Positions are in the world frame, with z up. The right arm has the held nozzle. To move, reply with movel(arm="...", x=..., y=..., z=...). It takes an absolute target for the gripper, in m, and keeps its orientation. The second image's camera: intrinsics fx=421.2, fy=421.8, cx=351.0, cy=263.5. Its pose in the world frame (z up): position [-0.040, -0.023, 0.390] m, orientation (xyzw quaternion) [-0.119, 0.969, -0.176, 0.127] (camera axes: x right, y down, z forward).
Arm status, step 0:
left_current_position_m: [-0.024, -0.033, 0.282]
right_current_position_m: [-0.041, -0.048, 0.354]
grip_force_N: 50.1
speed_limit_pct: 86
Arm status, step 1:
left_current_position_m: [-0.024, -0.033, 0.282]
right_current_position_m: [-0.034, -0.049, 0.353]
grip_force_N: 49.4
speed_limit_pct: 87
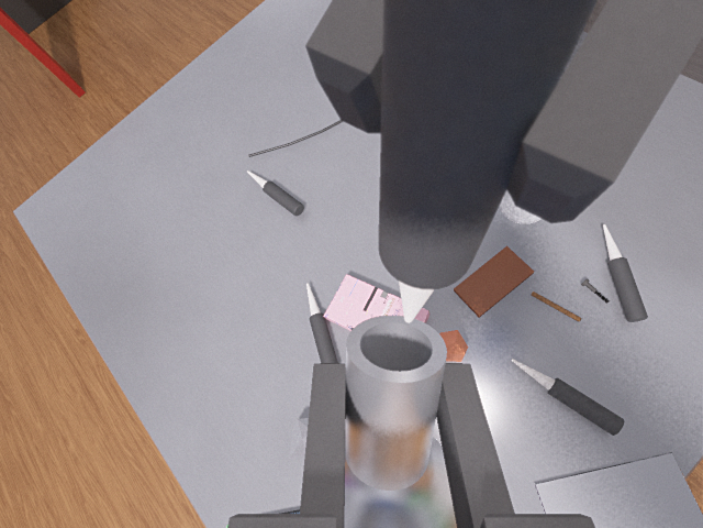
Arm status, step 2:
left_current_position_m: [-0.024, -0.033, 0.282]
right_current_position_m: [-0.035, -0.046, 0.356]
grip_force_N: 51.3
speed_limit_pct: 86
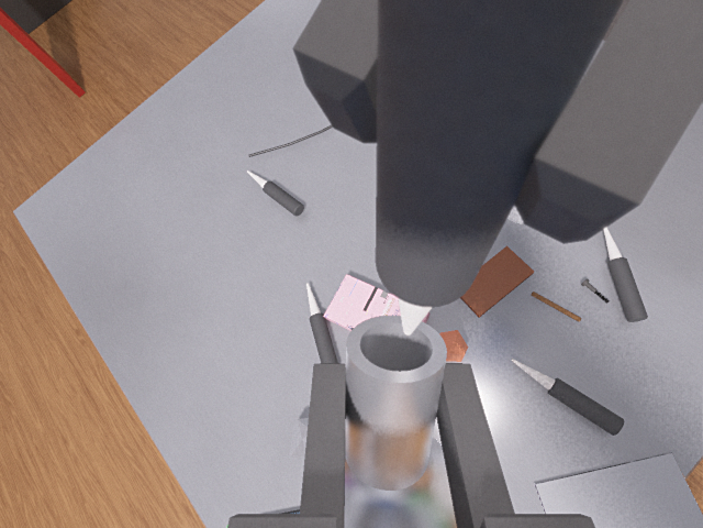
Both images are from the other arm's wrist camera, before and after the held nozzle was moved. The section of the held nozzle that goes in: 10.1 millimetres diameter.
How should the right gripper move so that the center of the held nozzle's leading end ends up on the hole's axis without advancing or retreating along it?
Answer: movel(arm="right", x=-0.033, y=-0.042, z=0.359)
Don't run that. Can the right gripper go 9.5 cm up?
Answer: movel(arm="right", x=-0.035, y=-0.046, z=0.451)
